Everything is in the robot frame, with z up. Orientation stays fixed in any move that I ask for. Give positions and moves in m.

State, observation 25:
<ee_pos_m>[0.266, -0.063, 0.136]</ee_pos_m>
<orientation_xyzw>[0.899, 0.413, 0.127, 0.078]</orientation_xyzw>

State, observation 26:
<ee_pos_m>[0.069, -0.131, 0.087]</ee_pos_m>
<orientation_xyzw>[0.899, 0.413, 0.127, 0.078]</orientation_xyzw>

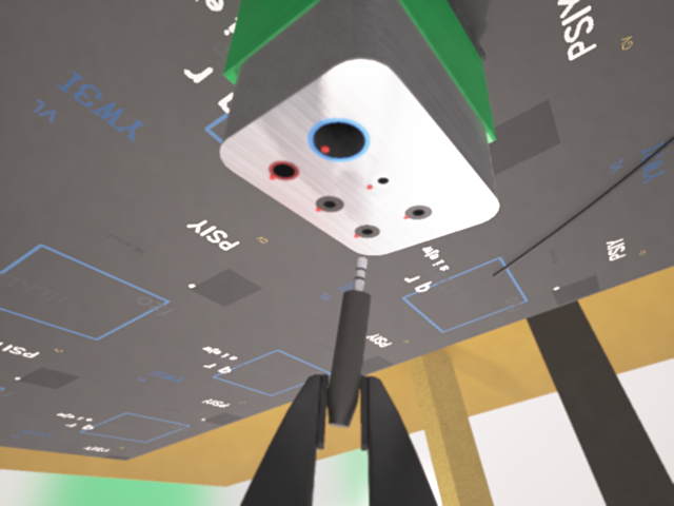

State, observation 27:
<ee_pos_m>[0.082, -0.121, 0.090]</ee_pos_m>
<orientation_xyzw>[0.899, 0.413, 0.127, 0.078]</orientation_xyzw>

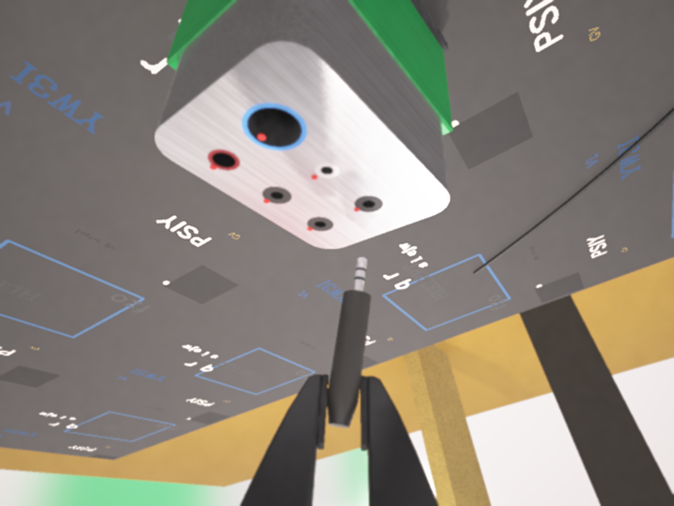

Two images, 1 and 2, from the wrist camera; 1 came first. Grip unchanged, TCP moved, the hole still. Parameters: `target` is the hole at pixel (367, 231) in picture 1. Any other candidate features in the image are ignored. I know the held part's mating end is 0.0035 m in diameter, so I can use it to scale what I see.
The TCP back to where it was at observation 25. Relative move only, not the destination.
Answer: [0.184, 0.058, 0.046]
